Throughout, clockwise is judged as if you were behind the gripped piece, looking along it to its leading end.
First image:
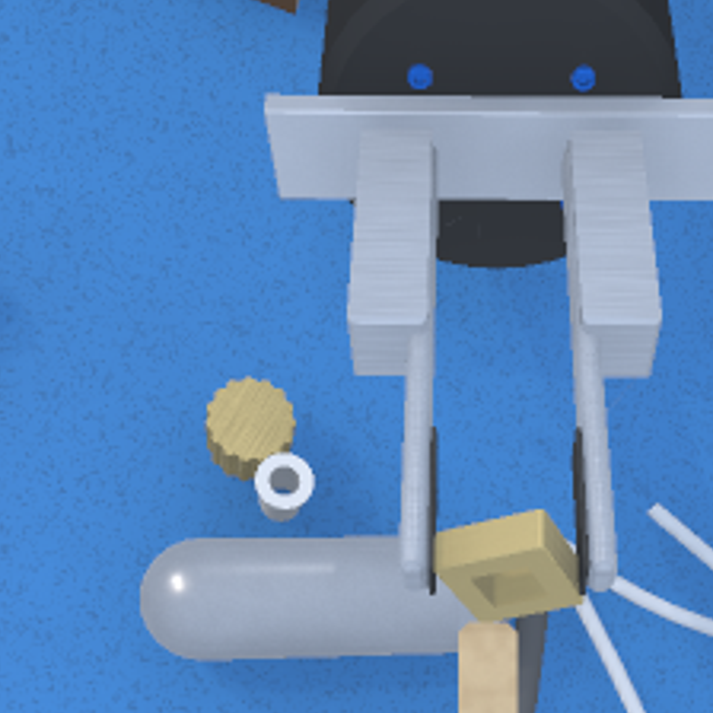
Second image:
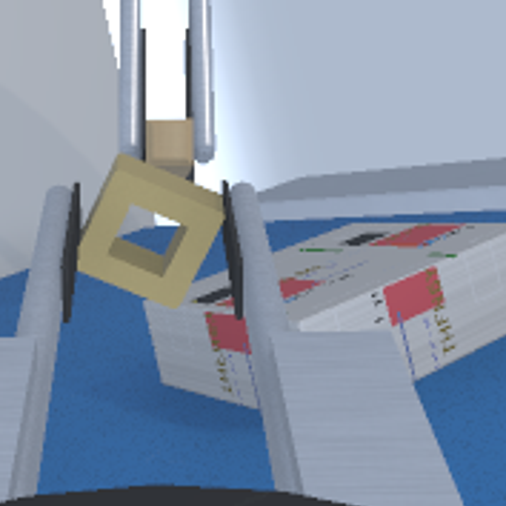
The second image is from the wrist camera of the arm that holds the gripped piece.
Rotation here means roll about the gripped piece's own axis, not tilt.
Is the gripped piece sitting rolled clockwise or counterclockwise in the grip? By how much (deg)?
clockwise, 24.7 degrees
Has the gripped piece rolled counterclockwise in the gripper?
no
